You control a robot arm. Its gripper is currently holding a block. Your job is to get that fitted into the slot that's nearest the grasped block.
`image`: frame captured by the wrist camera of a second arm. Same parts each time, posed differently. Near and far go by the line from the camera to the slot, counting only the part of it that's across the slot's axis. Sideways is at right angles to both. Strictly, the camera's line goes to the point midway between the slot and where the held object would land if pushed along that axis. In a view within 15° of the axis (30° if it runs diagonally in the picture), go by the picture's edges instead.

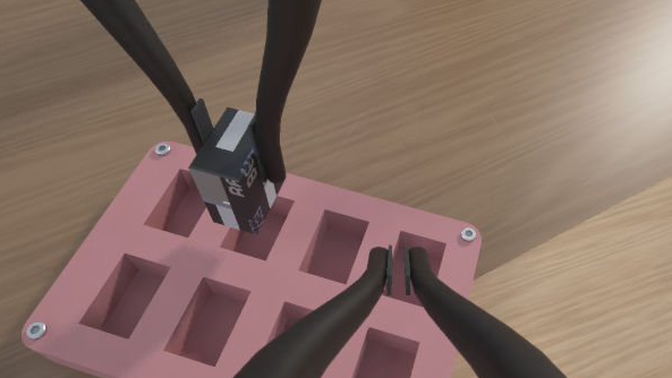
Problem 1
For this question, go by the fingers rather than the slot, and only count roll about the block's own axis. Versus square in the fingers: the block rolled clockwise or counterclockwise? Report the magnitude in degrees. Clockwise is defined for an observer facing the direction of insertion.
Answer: 0 deg
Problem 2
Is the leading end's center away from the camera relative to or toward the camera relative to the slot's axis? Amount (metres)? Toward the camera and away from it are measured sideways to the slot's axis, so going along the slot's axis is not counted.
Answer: 0.000 m
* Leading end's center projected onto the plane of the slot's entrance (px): [259, 224]

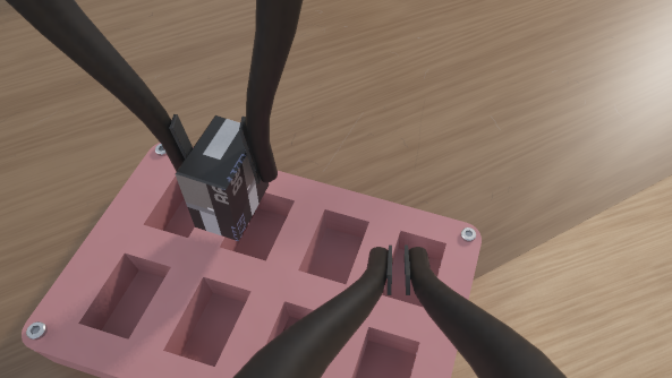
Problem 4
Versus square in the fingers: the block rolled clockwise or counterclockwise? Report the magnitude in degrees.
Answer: 16 deg clockwise
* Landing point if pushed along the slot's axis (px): [240, 224]
